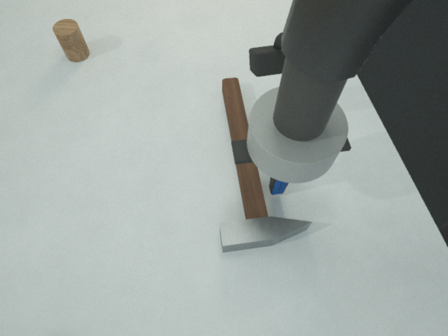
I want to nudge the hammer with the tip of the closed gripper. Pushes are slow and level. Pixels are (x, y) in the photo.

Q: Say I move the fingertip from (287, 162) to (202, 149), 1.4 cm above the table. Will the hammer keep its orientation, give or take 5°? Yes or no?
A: No
